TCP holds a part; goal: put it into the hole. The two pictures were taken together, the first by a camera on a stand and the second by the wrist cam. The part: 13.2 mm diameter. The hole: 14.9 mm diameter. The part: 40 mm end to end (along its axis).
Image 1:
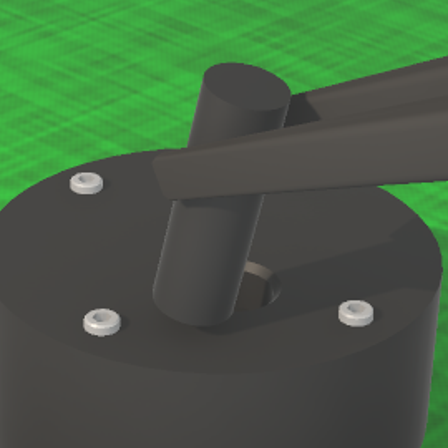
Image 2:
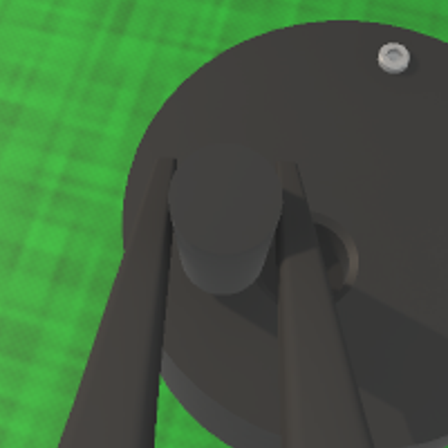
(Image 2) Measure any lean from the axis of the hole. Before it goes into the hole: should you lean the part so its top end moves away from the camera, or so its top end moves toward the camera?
away
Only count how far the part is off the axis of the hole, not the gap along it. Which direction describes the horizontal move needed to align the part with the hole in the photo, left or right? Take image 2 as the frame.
Right
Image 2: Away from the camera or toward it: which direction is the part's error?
Toward the camera.
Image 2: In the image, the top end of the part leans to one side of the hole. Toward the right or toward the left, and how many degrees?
Toward the right, 2°
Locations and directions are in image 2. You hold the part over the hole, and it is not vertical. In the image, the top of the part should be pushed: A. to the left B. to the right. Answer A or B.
A
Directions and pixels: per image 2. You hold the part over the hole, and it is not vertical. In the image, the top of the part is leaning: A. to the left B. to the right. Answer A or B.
B
